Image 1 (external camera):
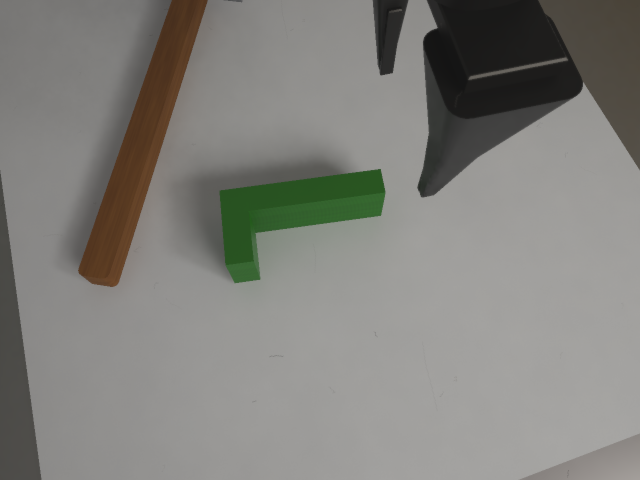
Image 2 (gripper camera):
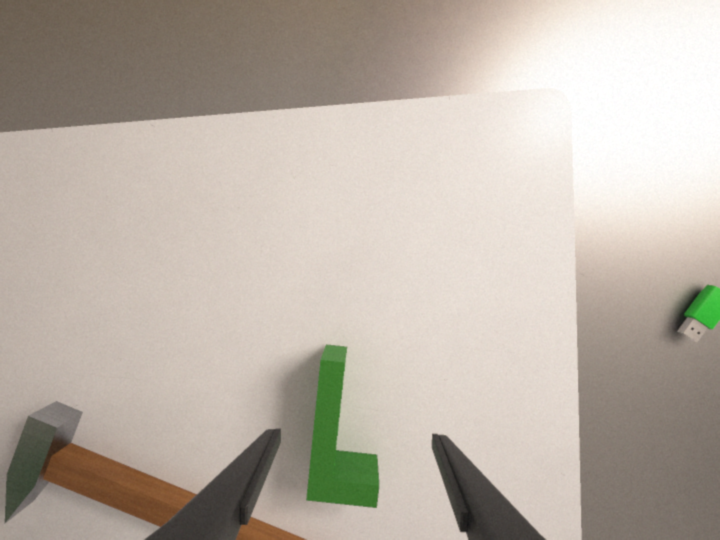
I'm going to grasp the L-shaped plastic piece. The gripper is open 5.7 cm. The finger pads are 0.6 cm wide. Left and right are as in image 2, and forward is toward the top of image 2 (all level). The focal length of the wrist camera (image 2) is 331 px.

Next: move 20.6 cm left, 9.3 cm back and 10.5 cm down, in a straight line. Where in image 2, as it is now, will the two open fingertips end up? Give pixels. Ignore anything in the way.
(34, 472) and (113, 475)

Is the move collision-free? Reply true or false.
false

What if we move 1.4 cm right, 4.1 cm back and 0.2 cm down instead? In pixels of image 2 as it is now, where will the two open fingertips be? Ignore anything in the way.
(320, 531) and (465, 536)

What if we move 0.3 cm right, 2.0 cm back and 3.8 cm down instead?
(307, 427) and (421, 431)
